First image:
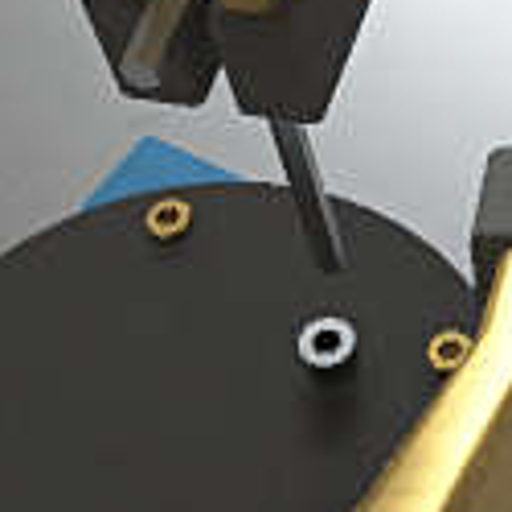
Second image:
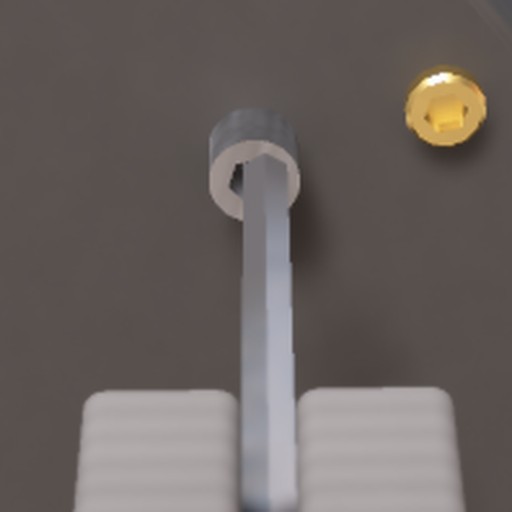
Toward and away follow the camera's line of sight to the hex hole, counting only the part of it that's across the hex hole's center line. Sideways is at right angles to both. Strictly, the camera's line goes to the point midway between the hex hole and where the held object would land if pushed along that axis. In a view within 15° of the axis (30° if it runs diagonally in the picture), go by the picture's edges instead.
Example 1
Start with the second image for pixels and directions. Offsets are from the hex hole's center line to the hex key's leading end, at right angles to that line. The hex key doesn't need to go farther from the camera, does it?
Yes, it does.

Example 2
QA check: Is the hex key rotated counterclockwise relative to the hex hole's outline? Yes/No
Yes

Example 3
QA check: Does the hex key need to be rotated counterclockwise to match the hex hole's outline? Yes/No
No

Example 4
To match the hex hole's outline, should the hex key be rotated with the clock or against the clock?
with

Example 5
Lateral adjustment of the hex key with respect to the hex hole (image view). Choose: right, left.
Left

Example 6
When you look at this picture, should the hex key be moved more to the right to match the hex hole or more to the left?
left

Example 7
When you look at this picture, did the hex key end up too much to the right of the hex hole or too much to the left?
right
